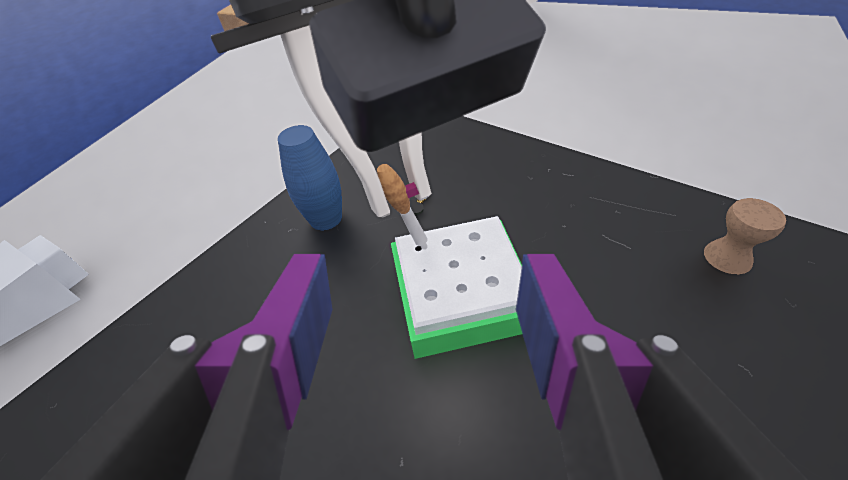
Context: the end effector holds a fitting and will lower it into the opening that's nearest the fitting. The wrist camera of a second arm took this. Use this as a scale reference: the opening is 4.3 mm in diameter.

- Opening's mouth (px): [418, 248]
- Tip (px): [424, 247]
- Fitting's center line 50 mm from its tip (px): [391, 184]
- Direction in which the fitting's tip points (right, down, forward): [0.33, 0.63, 0.71]
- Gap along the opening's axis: 2.5 mm
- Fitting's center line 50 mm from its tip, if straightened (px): [416, 180]
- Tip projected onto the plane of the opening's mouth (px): [425, 250]
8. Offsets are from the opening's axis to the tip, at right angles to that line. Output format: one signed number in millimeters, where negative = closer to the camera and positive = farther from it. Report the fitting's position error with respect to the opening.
-1.9
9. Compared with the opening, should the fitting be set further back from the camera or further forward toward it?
Further back
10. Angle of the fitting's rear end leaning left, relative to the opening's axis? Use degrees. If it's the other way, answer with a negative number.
14
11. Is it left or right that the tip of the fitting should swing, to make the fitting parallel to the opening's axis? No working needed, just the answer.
Left
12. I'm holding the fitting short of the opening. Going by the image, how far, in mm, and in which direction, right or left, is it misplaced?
3.6 mm, right
